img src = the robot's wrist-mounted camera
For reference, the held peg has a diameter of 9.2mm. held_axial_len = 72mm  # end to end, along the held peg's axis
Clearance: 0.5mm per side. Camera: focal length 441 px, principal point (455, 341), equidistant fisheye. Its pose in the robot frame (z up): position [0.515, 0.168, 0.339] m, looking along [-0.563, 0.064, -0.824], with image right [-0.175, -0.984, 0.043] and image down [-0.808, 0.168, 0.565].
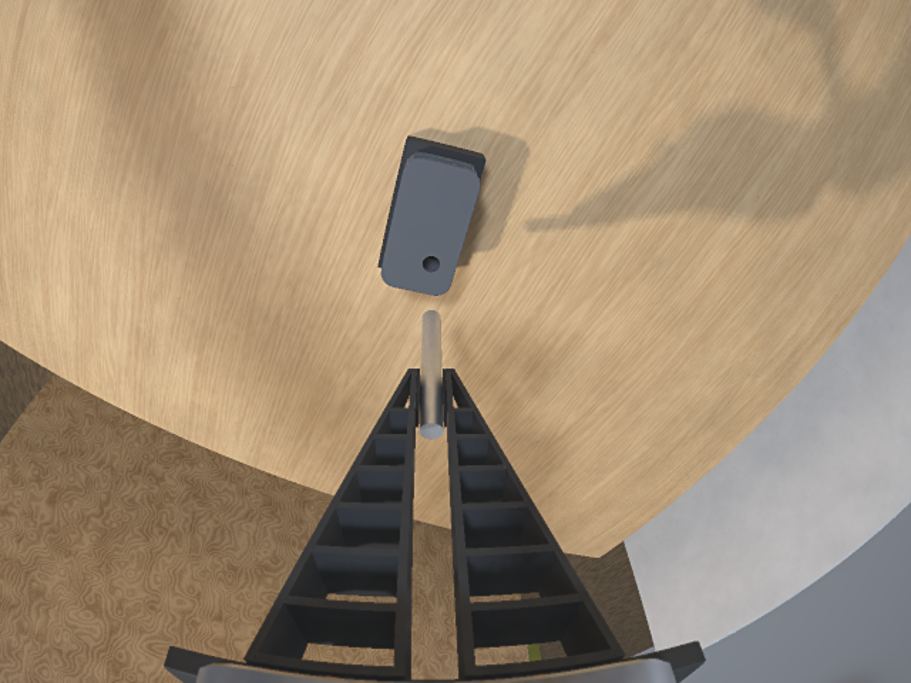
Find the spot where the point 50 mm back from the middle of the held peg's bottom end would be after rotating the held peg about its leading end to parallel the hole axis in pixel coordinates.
(431, 383)

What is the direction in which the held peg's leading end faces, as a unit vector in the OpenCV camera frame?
[-0.04, -0.62, 0.78]

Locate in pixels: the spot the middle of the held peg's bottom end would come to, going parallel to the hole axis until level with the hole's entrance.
(431, 279)

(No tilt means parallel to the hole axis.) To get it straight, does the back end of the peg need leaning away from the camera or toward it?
Toward the camera

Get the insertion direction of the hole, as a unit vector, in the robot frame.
[0.00, 0.00, -1.00]

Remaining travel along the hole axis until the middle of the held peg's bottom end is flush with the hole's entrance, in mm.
42 mm

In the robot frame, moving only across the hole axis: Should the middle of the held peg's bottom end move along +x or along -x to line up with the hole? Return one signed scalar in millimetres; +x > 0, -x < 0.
10

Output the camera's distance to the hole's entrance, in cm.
24.8 cm

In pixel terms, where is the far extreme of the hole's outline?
(431, 272)

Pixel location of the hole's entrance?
(431, 264)

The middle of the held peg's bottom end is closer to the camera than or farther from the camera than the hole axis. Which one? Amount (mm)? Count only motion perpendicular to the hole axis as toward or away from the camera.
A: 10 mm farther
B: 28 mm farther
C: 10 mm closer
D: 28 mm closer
A

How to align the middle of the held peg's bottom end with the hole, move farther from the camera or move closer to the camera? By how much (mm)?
closer, 10 mm

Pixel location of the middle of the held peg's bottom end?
(431, 317)
